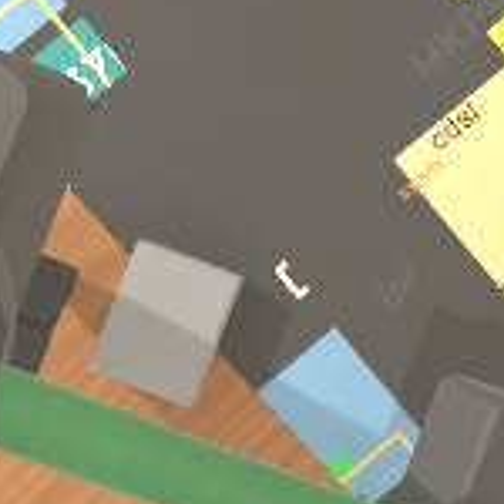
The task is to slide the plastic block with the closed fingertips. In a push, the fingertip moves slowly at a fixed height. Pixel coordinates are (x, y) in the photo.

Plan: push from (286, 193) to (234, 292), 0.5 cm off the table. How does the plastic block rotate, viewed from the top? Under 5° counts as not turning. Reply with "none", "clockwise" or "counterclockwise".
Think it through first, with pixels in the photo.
In the photo, it goes mostly down.
The center of mass is at (166, 322).
The push's line passes right of the center of mass.
Pushing down, right of the center of mass, turns it clockwise.
Answer: clockwise
